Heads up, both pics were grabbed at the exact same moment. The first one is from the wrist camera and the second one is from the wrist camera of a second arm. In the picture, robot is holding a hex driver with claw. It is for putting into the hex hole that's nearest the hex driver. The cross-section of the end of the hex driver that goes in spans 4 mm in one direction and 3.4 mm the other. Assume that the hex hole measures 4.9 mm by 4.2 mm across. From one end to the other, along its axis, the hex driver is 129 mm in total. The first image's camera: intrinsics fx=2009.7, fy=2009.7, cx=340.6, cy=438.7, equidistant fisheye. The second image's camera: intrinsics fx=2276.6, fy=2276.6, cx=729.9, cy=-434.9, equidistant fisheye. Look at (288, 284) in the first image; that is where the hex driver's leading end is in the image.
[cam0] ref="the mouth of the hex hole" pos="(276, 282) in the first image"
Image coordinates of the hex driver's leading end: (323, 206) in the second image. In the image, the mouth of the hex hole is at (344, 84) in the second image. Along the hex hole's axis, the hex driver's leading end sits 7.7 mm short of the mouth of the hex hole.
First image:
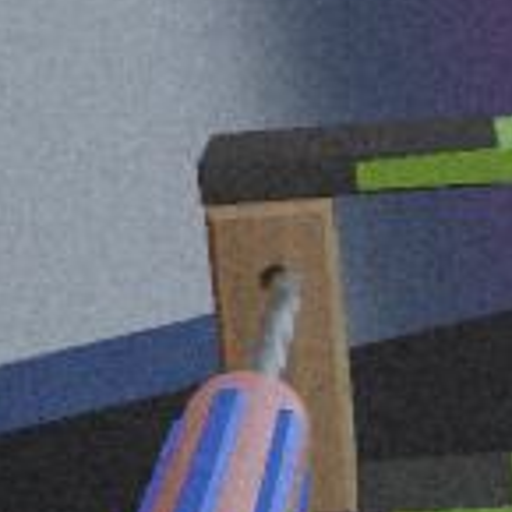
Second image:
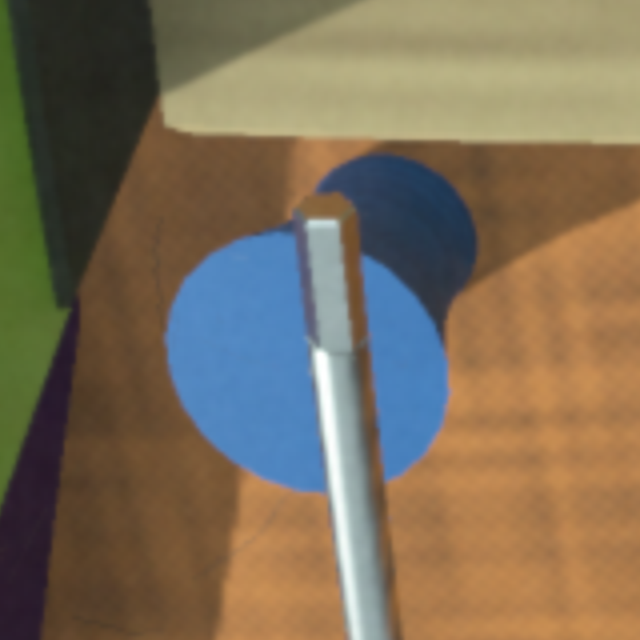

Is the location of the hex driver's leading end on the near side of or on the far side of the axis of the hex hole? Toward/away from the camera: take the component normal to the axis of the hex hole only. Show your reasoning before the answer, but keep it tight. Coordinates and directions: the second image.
The second image: tip at (323, 206), hex hole at (344, 84)
The first image: tip at (288, 284), hex hole at (276, 282)
Let g be the gap along the axis, d the offset away from the second image's camera, and s the offset to the right in the second image
s ≈ -1.9 mm
In the second image it looks 7.4 mm out along the axis: 0.87 g - 0.49 d = 7.4
In the first image it looks 1.4 mm across the axis (right is positive): -1.0 d + 0.04 s = 1.4
Solving: g = 7.7 mm, d = -1.5 mm
=> Near side
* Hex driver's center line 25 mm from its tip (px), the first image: (271, 343)
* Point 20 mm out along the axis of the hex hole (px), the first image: (269, 326)
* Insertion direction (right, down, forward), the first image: [0.01, -0.32, 0.95]
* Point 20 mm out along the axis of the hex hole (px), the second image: (367, 351)
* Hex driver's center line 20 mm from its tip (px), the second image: (351, 452)
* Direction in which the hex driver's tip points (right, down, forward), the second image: [0.00, -0.95, -0.32]
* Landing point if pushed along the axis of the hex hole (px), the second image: (314, 98)
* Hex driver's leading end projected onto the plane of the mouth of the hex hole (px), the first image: (290, 269)
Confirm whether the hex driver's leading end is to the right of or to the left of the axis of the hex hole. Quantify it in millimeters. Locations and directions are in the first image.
1.7 mm right
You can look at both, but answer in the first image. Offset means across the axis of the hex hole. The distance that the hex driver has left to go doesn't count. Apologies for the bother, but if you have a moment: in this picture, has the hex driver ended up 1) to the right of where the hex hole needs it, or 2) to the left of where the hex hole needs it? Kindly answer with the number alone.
1
